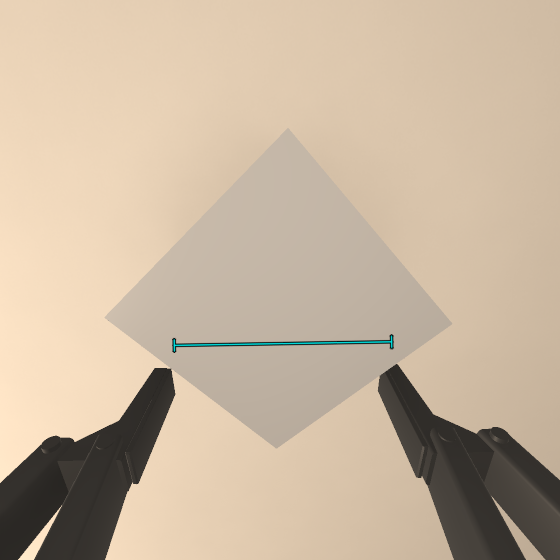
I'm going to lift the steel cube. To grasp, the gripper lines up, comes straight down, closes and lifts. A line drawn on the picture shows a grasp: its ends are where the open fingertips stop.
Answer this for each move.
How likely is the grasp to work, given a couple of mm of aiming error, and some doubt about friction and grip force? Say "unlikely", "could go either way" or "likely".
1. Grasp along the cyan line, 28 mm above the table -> unlikely
